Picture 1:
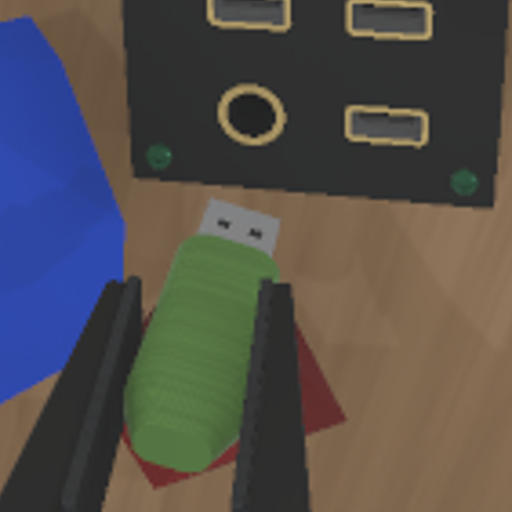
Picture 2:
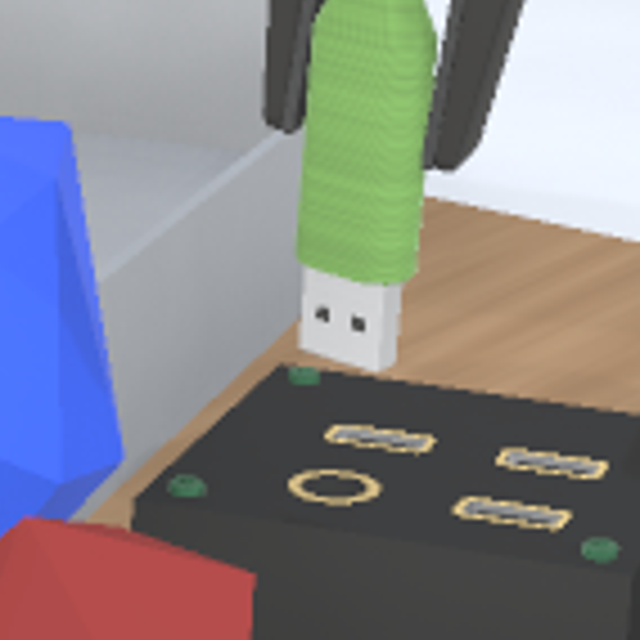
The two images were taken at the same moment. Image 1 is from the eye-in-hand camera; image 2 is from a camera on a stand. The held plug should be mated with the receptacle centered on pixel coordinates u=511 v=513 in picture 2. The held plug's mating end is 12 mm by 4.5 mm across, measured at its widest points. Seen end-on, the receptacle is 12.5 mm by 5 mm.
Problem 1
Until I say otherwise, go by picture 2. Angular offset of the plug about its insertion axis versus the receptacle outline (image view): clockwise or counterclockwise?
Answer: clockwise
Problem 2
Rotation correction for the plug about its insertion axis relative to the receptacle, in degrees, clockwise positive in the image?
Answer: -16
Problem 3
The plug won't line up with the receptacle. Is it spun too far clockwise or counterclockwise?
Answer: It's spun 16° too far clockwise.
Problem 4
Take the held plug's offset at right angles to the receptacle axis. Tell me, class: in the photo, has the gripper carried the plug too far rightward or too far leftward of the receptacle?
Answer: It has carried it too far leftward.
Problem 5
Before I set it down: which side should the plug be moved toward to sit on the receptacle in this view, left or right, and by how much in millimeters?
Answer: Right, 22.2 millimeters
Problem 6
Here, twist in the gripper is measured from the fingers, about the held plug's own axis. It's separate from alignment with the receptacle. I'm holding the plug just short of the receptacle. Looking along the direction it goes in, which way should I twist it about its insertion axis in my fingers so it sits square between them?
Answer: Counterclockwise
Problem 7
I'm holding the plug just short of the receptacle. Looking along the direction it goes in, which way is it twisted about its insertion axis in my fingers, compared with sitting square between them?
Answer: Clockwise
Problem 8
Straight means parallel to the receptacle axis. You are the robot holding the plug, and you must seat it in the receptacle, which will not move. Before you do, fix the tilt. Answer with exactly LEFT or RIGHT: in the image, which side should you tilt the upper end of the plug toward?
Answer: LEFT
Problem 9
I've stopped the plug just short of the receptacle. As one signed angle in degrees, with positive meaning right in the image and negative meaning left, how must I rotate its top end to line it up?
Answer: -2°
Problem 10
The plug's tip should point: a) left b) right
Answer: b
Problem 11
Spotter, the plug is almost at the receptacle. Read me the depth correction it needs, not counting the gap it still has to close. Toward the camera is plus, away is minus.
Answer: -1.7 mm
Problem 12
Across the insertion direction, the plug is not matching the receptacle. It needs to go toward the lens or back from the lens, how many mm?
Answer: Back from the lens, 1.7 mm.
